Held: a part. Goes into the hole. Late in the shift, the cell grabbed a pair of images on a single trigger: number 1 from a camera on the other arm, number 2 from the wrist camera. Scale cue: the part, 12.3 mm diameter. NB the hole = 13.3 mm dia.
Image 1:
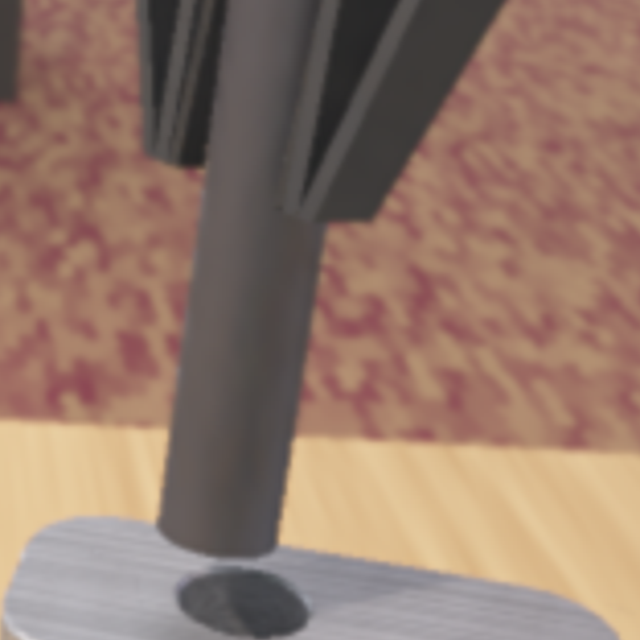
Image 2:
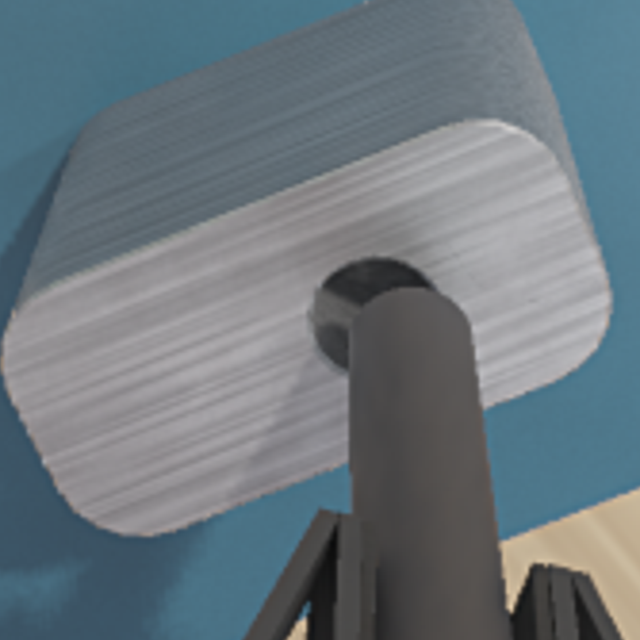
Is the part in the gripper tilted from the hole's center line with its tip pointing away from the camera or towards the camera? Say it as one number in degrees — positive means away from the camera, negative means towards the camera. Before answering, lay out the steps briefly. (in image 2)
If it were straight, the part would be seen about 29° from end-on
It's seen about 33° from end-on
Its rear end leans 33 - 29 = 4° away from the camera, so its tip points towards the camera
Answer: -4
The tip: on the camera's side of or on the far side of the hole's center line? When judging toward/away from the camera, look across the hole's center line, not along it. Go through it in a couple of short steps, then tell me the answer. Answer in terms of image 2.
Image 2: tip at (410, 342), hole at (376, 320)
Image 1: tip at (216, 532), hole at (244, 601)
Let g be the gap along the axis, d the offset away from image 2's camera, and s the offset to the right in image 2
s ≈ 3.3 mm
In image 2 it looks 2.2 mm out along the axis: 0.47 g + 0.88 d - 0.02 s = 2.2
In image 1 it looks 6.2 mm out along the axis: 0.87 g + 0.45 d + 0.18 s = 6.2
Solving: g = 7.1 mm, d = -1.2 mm
Answer: camera's side
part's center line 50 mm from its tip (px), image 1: (289, 41)
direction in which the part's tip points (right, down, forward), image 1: [-0.10, 0.96, 0.26]
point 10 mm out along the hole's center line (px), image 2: (377, 370)
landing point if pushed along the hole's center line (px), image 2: (408, 307)
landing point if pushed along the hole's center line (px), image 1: (209, 595)
